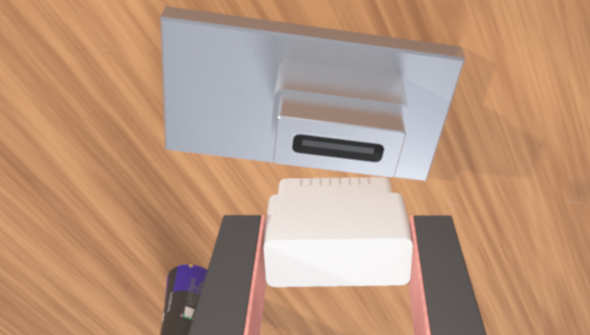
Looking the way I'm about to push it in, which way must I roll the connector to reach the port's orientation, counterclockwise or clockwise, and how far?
Clockwise, 8.6°.
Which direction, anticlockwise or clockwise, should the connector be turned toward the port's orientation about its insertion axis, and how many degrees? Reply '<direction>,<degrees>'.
clockwise,8.6
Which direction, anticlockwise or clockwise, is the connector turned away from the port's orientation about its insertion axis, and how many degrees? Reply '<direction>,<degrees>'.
anticlockwise,8.6
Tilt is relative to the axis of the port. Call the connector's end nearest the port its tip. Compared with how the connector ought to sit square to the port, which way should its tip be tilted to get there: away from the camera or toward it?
Toward it
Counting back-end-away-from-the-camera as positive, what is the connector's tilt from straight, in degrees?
-9.4 degrees
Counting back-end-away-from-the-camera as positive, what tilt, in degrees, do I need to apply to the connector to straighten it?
9.4 degrees
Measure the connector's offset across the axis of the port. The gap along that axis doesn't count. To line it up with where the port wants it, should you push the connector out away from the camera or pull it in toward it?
Push out
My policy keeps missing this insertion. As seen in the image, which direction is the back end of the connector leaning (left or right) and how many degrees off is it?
Right, 1.6 degrees
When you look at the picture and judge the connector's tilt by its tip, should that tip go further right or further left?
The tip should go further right.
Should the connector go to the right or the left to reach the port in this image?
The right
